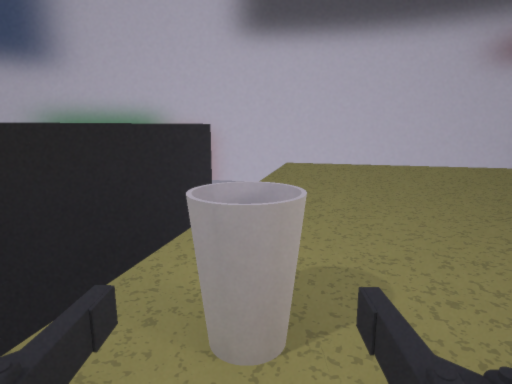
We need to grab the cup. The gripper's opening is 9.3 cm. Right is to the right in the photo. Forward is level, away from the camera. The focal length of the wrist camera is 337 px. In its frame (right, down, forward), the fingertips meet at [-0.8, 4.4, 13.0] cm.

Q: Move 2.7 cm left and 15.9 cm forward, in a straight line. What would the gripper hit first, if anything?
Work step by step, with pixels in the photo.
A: Path of the gripper's tip: [236, 305] to [215, 207]
Height above the table: 9.0 cm to 9.0 cm
After 8.8 cm, a finger hits the cup at [295, 222].
Answer: The cup

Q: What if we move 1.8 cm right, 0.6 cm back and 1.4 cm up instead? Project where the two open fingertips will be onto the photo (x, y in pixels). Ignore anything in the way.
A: [155, 278] and [414, 279]

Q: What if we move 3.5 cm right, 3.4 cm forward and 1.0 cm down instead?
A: [217, 286] and [407, 287]

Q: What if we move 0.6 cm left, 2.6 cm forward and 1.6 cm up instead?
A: [124, 241] and [329, 242]

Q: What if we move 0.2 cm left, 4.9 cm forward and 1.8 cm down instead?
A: [151, 288] and [324, 289]
